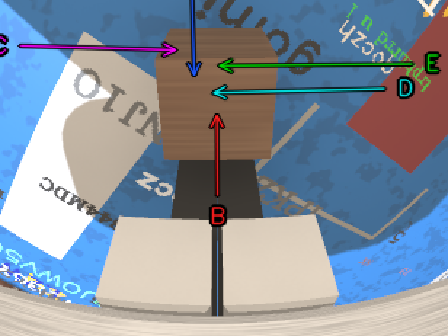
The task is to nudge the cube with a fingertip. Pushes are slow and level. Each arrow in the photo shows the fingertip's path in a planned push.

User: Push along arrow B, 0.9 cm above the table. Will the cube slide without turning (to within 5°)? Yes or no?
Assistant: Yes
